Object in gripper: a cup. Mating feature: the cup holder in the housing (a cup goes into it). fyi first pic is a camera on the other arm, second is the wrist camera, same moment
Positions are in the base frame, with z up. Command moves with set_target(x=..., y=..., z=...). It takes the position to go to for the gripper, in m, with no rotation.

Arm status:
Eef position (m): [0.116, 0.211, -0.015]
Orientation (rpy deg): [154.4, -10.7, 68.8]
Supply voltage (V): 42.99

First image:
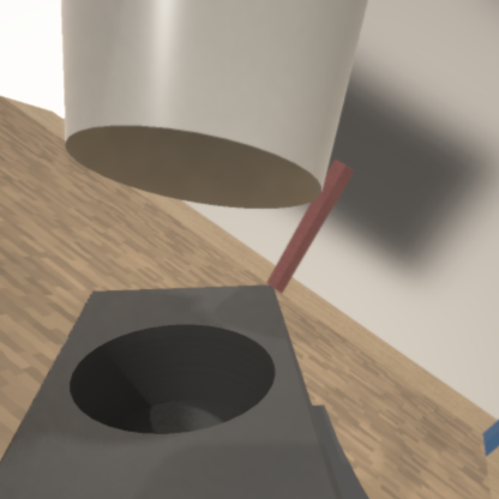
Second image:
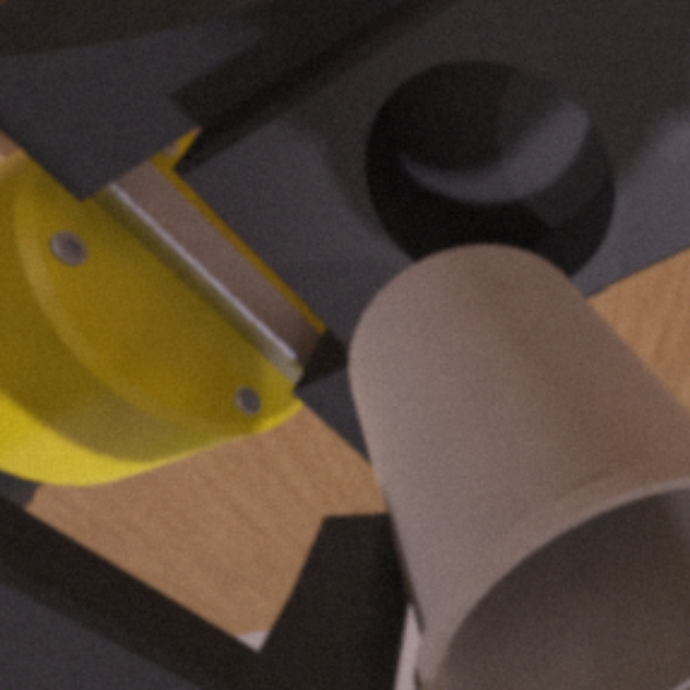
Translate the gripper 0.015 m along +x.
set_target(x=0.131, y=0.211, z=-0.015)
